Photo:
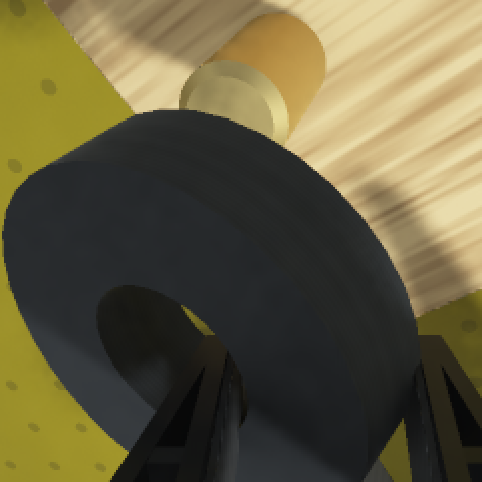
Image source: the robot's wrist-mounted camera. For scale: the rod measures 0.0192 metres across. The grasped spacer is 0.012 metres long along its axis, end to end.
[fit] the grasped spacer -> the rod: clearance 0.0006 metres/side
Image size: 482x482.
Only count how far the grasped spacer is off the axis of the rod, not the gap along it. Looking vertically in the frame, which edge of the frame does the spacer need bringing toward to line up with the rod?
The top edge
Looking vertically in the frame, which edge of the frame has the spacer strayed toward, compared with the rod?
The bottom edge
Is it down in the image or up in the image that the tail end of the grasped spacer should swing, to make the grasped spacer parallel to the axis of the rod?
up
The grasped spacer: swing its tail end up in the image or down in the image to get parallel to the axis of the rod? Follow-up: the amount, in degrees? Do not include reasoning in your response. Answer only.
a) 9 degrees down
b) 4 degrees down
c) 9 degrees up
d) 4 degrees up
d
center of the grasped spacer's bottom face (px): (236, 299)
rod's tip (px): (229, 122)
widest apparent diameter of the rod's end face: 95 px
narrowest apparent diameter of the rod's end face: 80 px
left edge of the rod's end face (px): (185, 118)
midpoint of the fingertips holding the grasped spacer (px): (323, 373)
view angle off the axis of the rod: 29 degrees
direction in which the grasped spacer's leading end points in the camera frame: [0.50, -0.55, 0.67]
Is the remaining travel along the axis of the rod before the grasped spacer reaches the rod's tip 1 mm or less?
no
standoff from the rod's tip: 42.6 mm
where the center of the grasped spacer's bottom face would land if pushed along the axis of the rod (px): (315, 153)
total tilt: 18 degrees
